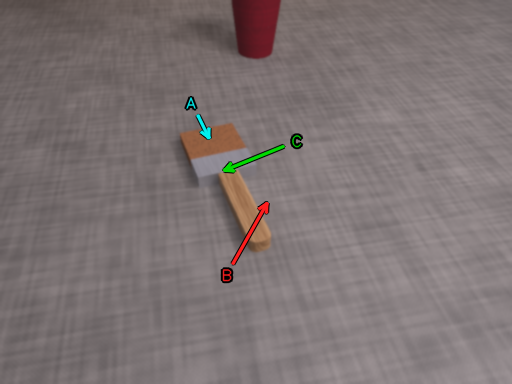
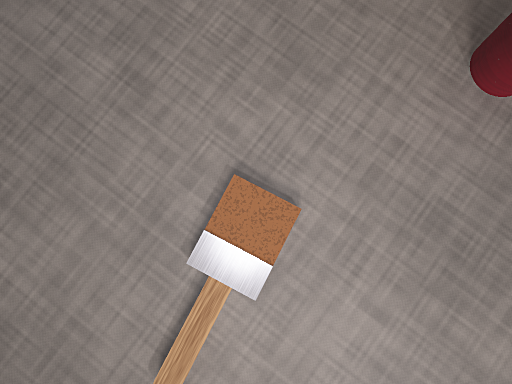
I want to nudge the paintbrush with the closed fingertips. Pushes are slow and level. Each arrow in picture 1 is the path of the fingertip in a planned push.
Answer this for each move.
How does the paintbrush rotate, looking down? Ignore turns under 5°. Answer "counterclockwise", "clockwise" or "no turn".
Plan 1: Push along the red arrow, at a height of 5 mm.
counterclockwise
